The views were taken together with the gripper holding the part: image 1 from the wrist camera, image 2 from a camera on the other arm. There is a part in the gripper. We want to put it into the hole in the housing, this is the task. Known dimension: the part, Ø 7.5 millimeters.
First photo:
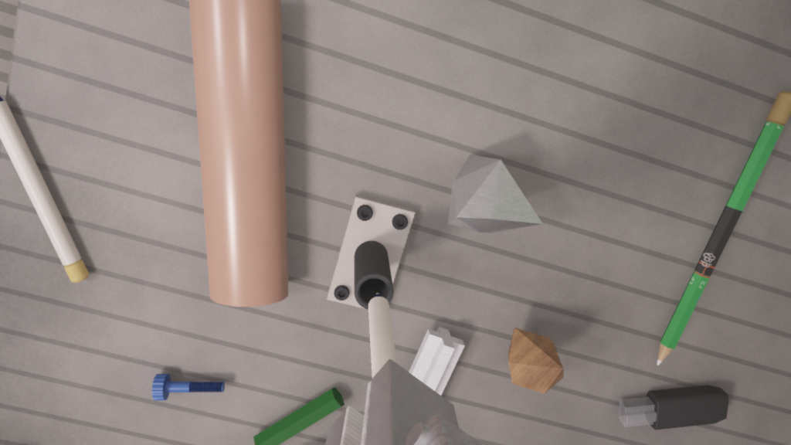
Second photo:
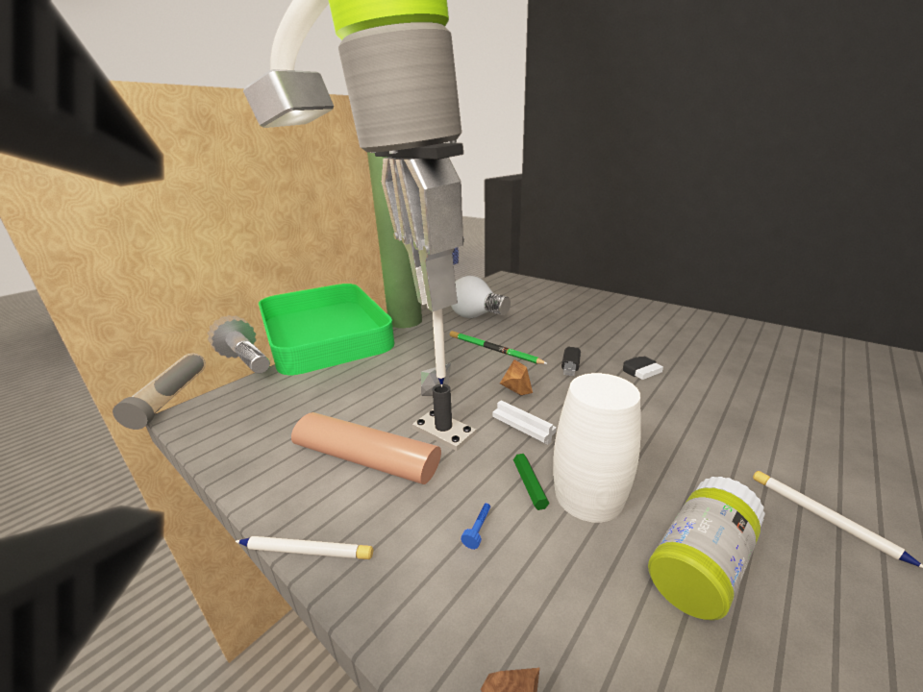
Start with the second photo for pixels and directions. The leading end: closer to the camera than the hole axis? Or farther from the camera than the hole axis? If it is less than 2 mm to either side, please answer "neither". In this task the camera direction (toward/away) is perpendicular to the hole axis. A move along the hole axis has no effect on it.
neither
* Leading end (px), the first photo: (377, 293)
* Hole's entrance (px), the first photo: (374, 292)
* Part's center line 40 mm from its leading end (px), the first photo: (382, 348)
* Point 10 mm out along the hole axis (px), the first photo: (375, 304)
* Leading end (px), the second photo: (441, 386)
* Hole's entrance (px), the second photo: (441, 388)
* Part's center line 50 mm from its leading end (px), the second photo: (438, 331)
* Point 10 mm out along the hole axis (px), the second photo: (440, 378)
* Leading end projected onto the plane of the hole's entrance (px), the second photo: (441, 387)
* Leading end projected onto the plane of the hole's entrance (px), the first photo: (377, 292)
